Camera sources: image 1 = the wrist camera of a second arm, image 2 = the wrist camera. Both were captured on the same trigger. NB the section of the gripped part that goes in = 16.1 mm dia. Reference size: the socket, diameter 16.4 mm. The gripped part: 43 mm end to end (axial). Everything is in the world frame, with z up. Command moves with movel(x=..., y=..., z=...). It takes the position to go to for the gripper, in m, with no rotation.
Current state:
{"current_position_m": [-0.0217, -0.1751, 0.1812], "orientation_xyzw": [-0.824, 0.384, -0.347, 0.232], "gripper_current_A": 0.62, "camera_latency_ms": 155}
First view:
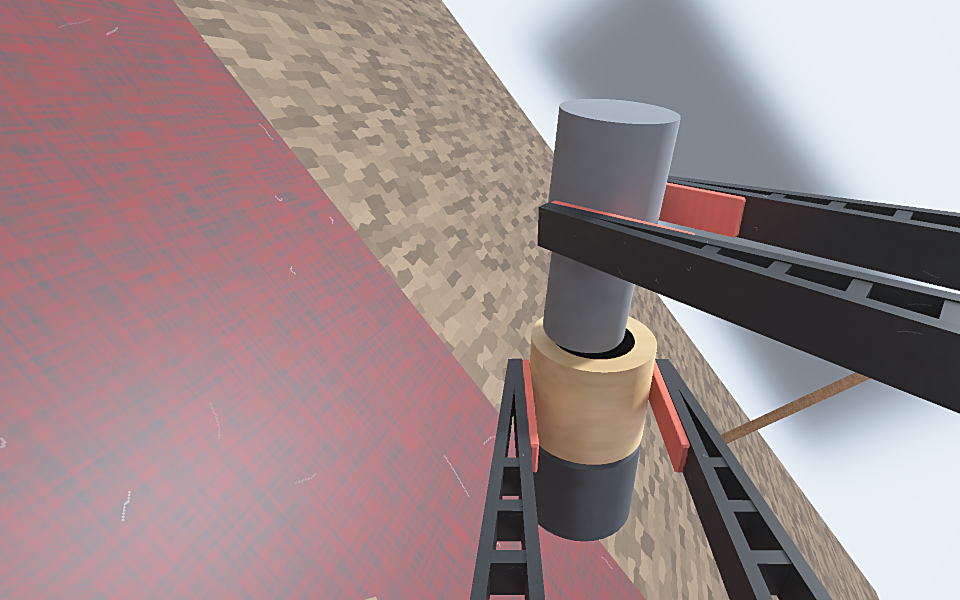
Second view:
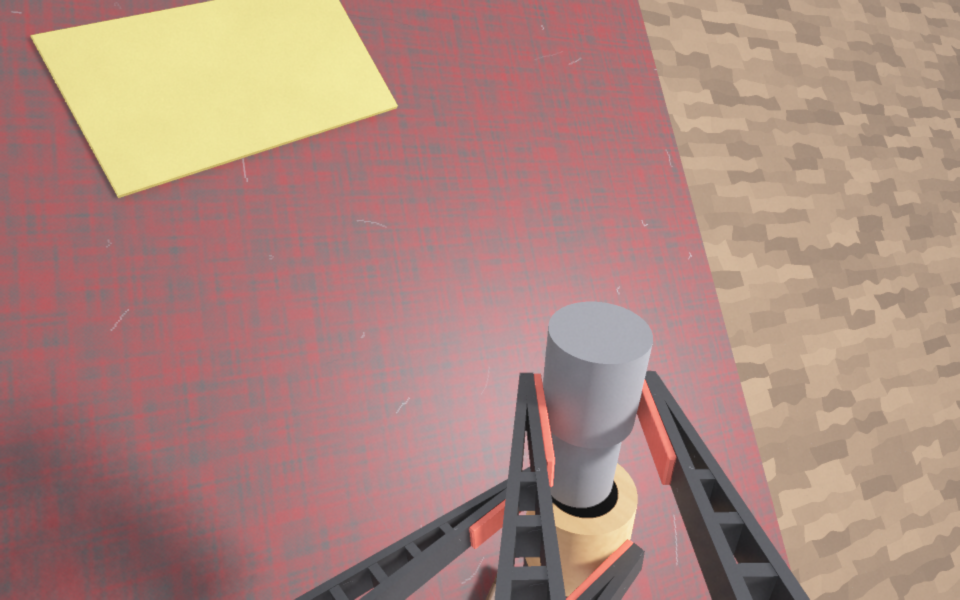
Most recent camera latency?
155 ms
